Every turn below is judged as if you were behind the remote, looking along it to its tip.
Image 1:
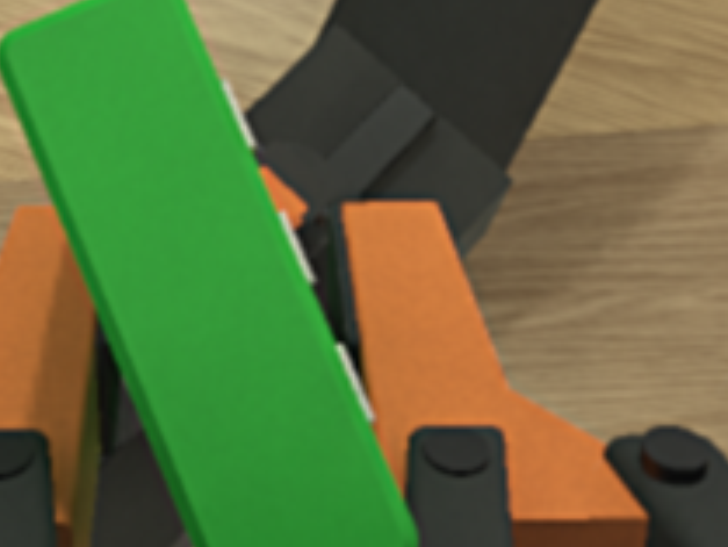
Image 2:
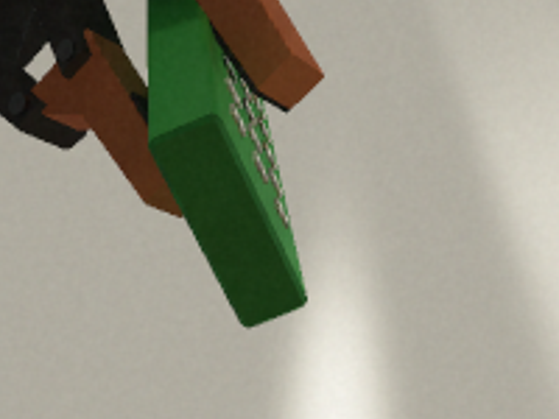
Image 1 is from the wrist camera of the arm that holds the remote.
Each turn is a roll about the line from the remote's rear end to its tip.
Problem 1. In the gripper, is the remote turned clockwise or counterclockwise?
counterclockwise
